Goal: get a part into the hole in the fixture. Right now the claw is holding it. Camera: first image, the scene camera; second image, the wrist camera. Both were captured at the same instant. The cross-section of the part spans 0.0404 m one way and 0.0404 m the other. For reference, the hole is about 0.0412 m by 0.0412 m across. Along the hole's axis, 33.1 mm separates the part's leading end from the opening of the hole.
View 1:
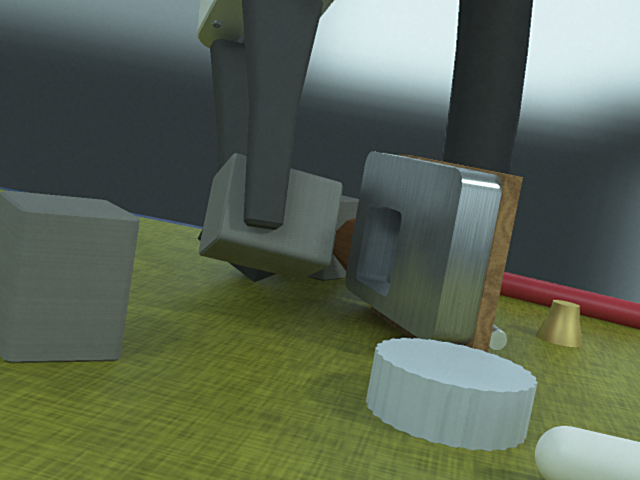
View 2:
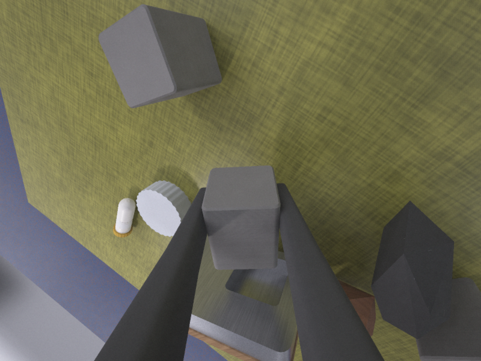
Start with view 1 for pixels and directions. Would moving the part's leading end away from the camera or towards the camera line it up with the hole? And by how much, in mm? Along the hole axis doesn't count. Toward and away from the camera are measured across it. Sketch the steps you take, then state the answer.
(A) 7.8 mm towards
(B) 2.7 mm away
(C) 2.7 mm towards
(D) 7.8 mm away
View 1: leading end at (321, 232), hole at (377, 247)
View 2: leading end at (245, 244), hole at (259, 274)
Let g be the gap along the axis, d the offset away from view 1's camera, and s the offset downward in view 1
s ≈ -3.8 mm
In view 1 it looks 26.8 mm out along the axis: 0.91 g + 0.42 d = 26.8
In view 2 it looks -8.5 mm across the axis (right is positive): 0.97 d + 0.24 s = -8.5
Solving: g = 33.1 mm, d = -7.8 mm
=> D
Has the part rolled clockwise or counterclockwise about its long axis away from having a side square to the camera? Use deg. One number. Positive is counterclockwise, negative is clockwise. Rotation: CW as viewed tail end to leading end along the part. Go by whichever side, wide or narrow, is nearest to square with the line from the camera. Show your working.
Across its leading end, its midline runs from (315, 272) to (327, 194)
Square to the camera, that would run from (311, 272) to (332, 193)
So it's rolled about 17° counterclockwise
=> 17
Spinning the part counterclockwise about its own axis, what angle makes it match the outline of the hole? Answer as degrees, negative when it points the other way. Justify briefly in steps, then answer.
Across its leading end, its midline runs from (315, 272) to (327, 194)
Matched to the hole, that would run from (310, 271) to (333, 193)
So it's rolled about 22° counterclockwise
=> -22
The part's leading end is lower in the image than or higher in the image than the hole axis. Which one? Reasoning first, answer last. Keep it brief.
Leading end at (321, 232), hole at (377, 247)
Gap along the axis ≈ 33.1 mm
Pushed straight in, it lands at (385, 240)
Its miss has a component of 7.8 px up in the image
Scale that way ≈ 2.04 px/mm
Offset = 7.8 / 2.04 = 3.8 mm
=> higher
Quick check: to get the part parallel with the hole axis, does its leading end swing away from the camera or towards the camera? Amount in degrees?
2° away
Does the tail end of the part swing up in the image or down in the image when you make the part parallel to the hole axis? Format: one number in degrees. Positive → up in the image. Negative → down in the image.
-7
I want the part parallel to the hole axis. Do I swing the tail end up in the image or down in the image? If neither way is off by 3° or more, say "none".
down
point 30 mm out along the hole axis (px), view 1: (321, 240)
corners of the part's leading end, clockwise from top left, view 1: (313, 204), (343, 183), (330, 264), (301, 278)
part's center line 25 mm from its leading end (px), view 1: (271, 219)
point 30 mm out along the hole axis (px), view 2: (257, 245)
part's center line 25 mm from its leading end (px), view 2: (243, 218)
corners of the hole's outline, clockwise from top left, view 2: (245, 249), (291, 262), (277, 307), (223, 288)
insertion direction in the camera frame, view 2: [0.07, 0.89, 0.46]
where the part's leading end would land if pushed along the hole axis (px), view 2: (248, 276)
